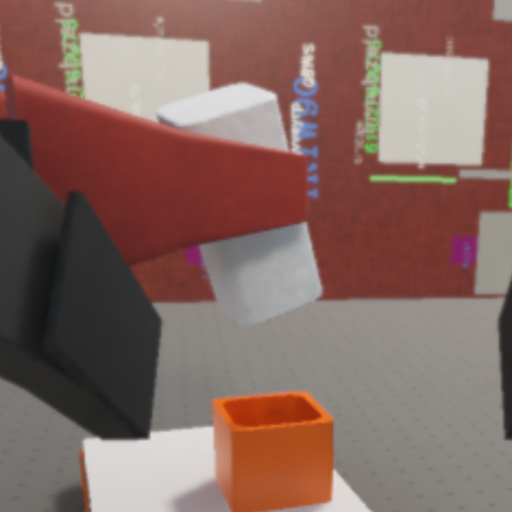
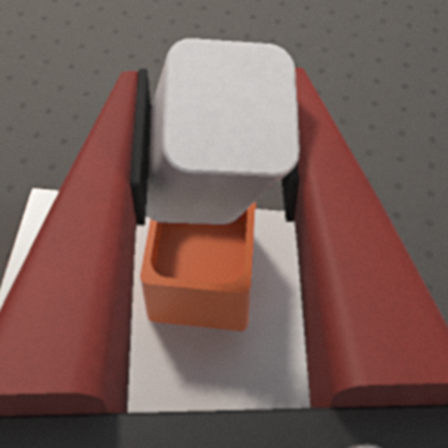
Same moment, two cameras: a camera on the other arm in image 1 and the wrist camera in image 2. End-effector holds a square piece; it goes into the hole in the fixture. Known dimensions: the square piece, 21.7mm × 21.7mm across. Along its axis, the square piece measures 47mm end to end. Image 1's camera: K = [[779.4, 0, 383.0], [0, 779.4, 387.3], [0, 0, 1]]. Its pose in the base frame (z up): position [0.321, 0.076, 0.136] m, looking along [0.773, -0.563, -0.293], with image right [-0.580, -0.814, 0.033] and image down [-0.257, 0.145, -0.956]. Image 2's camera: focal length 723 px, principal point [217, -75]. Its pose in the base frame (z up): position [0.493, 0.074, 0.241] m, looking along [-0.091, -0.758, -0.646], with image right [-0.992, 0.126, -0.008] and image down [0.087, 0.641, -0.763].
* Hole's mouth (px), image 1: [271, 409]
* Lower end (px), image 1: [269, 297]
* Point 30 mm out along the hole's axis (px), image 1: [270, 291]
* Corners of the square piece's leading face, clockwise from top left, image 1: [214, 298], [289, 268], [326, 296], [245, 329]
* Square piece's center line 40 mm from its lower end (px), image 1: [222, 133]
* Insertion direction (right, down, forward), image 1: [-0.03, 0.96, 0.29]
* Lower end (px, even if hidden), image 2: [192, 169]
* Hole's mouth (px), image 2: [200, 234]
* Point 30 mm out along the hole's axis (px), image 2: [197, 165]
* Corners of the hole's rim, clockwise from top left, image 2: [162, 188], [249, 195], [242, 285], [147, 275]
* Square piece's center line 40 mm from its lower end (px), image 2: [224, 115]
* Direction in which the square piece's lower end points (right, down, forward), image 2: [-0.17, 0.51, 0.84]
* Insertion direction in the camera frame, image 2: [0.01, 0.76, 0.65]
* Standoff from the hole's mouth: 28.4 mm
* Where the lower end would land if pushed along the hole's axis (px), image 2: [195, 233]
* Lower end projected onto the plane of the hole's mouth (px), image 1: [270, 408]

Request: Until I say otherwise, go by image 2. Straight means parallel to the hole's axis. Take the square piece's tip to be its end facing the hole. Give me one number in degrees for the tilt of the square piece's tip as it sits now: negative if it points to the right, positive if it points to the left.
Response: +9°

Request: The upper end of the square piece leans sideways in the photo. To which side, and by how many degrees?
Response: Right, 9°

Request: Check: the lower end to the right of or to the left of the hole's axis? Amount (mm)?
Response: Left, 1.2 mm

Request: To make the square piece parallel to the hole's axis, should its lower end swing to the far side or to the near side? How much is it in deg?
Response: Near side, 19 degrees

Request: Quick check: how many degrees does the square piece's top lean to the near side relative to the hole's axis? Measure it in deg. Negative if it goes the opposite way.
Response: 19

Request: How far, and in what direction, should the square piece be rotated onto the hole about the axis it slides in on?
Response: 7 degrees clockwise

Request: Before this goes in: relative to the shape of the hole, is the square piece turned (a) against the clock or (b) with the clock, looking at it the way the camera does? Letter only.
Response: a

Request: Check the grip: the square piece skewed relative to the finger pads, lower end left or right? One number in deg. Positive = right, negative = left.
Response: -10

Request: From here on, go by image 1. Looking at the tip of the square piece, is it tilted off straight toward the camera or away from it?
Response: Away

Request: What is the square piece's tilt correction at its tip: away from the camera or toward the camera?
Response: The tip needs 16° toward the camera.

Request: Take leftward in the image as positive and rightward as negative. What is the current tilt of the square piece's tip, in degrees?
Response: -14°

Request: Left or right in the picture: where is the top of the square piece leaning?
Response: Left
